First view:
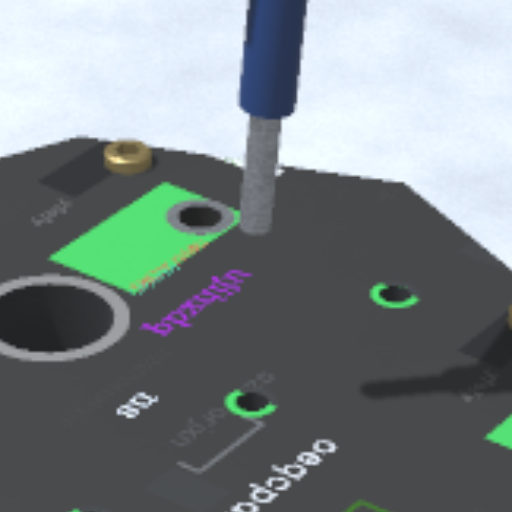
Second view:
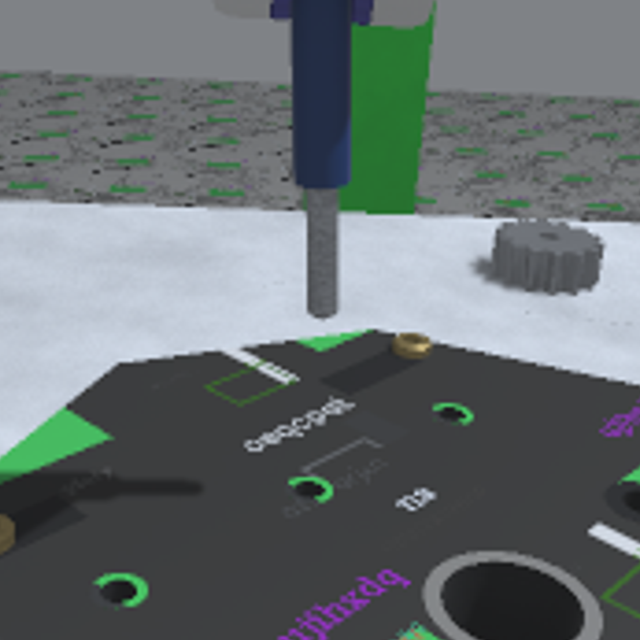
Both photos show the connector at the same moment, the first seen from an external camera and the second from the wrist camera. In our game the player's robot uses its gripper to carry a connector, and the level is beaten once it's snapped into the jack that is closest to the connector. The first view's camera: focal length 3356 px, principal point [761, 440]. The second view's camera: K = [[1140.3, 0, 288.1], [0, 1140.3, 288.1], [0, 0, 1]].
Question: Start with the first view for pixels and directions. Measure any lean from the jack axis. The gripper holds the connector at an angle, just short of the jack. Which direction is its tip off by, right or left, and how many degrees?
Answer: Left, 4.3 degrees
